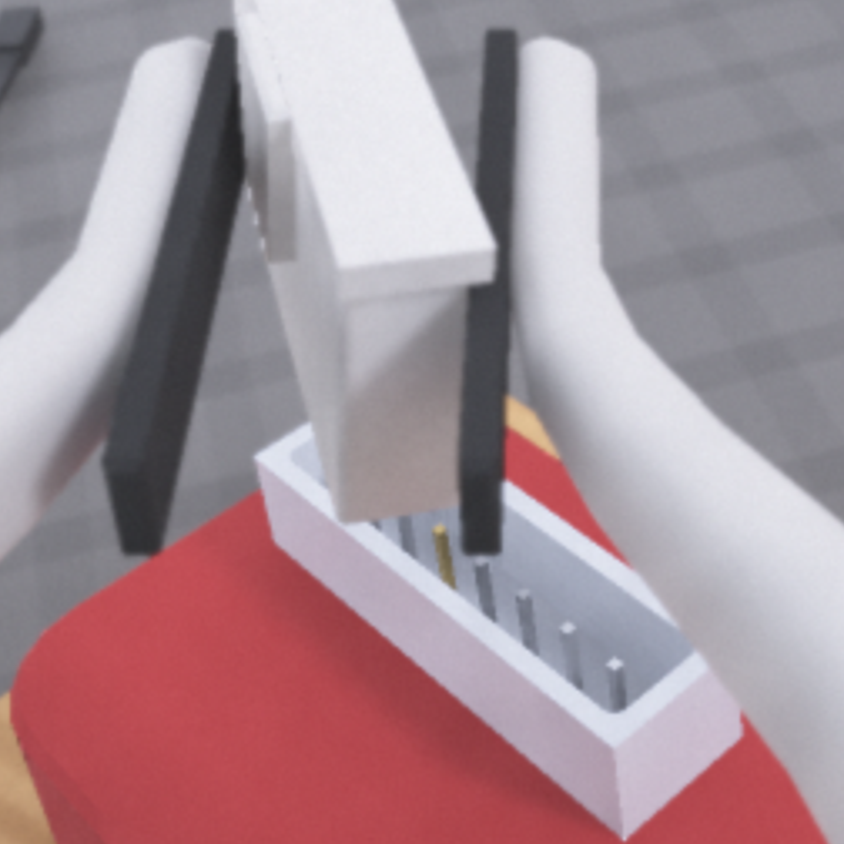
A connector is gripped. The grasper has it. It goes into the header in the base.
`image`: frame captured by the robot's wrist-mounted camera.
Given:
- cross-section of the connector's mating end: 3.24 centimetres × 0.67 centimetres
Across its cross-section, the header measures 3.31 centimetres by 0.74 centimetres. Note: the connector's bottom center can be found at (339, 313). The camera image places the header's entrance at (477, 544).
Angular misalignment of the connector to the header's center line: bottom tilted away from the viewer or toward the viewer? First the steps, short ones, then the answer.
If it were straight, the connector would be seen about 53° from end-on
It's seen about 48° from end-on
Its tail end leans 53 - 48 = 5° toward the viewer, so its bottom points away from the viewer
=> away
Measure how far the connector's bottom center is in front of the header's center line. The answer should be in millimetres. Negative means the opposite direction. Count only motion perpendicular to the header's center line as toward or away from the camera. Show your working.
Bottom at (339, 313), header at (477, 544)
Gap along the axis ≈ 20.9 mm
Pushed straight in, it lands at (389, 569)
Its miss has a component of 7.8 px toward the viewer
Scale that way ≈ 11.22 px/mm
Offset = 7.8 / 11.22 = 0.7 mm
=> 0.7
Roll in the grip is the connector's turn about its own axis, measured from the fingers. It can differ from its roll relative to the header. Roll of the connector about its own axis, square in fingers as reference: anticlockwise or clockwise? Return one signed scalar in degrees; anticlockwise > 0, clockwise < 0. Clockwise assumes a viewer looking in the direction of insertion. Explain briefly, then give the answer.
Across its bottom, its midline runs from (281, 321) to (396, 305)
Square in the fingers, that would run from (281, 309) to (397, 316)
So it's rolled about 17° anticlockwise
=> 17
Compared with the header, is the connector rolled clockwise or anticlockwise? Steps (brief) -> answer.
Across its bottom, its midline runs from (281, 321) to (396, 305)
Matched to the header, that would run from (292, 337) to (385, 290)
So it's rolled about 26° clockwise
=> clockwise
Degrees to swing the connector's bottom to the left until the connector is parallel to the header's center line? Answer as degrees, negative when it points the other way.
-9
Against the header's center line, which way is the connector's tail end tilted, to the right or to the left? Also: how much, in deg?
9° right
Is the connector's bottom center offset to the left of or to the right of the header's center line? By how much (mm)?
5.9 mm left
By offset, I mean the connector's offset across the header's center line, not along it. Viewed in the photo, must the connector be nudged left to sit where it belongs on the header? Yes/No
No
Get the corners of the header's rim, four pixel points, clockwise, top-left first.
(283, 455), (367, 402), (702, 646), (614, 719)
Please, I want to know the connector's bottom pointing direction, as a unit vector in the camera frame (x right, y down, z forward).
[-0.08, 0.81, 0.58]
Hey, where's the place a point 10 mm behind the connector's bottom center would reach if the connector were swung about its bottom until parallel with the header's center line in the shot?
(311, 170)
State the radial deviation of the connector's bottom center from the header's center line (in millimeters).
5.9
